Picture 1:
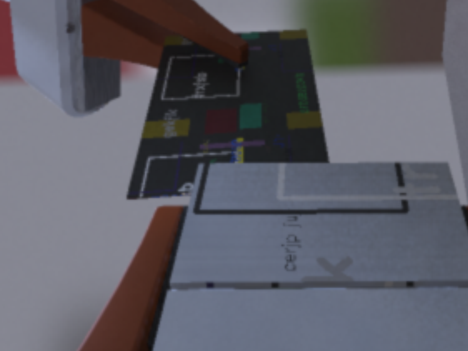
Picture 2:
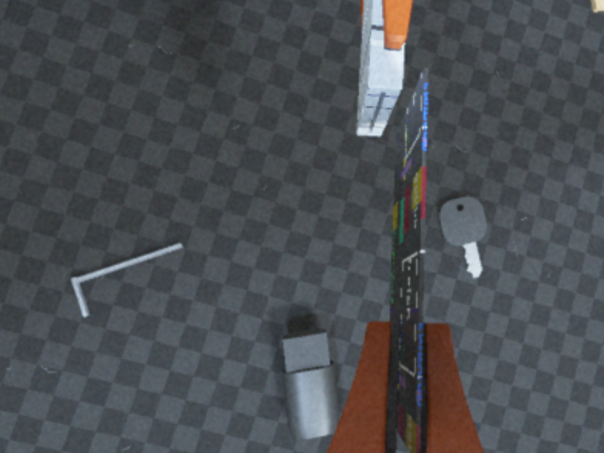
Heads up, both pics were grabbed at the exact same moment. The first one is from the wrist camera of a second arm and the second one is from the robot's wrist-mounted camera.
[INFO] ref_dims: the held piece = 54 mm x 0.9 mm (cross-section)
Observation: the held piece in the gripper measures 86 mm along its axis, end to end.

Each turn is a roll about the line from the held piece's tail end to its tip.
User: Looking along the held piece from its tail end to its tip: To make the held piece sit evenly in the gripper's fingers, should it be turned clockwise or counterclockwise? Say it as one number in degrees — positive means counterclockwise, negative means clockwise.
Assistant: 8
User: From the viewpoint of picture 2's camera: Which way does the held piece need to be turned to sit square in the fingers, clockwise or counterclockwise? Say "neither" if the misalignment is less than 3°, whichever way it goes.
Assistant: counterclockwise
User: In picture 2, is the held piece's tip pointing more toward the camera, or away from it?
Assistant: away
